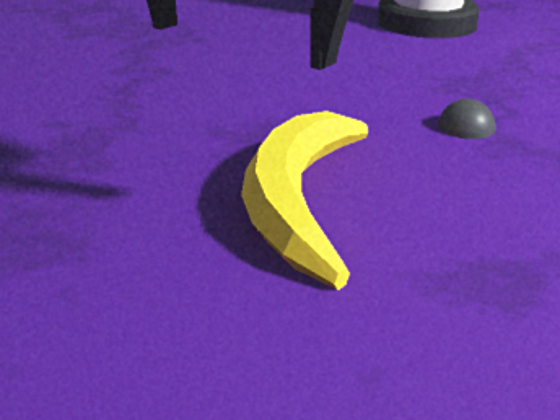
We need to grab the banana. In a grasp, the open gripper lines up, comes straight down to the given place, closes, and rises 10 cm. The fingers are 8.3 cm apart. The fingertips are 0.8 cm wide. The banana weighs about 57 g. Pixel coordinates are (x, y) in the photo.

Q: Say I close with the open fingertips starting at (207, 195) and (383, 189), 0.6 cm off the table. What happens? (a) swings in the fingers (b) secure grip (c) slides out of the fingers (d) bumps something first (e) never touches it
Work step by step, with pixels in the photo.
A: Way in: clear.
The fingers overlap it by 1.7 cm from their tips.
Width at the pads: 2.6 cm
Once gripped, the pads press on it head-on.
Weight: about 57 g
Center of mass: (293, 174), 1.5 cm horizontally from the middle of where it's gripped
The pads can hold that.
Answer: b
